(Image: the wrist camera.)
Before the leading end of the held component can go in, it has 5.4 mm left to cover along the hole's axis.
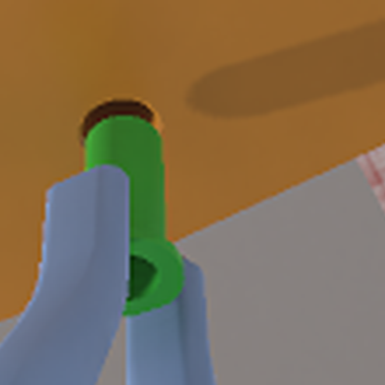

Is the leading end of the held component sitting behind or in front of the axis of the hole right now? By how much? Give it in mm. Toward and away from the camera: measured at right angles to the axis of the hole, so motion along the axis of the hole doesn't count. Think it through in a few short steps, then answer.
Tip at [124, 144], hole at [120, 130]
Gap along the axis ≈ 5.4 mm
Pushed straight in, it lands at [120, 124]
Its miss has a component of 6.2 px toward the viewer
Scale that way ≈ 4.0 px/mm
Offset = 6.2 / 4.0 = 1.6 mm
So: 1.6 mm in front
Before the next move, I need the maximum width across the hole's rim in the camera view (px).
76
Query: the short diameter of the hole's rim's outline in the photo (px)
54
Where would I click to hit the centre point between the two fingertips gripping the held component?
[127, 228]
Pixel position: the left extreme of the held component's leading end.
[86, 148]
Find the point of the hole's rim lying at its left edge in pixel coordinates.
[83, 137]
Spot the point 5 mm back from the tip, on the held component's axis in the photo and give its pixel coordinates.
[124, 164]
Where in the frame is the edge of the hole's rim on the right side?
[157, 123]
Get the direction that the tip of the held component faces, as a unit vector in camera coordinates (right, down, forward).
[0.09, -0.62, 0.78]
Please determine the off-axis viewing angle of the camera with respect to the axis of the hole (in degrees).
44
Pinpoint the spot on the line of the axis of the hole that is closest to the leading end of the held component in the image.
[124, 151]
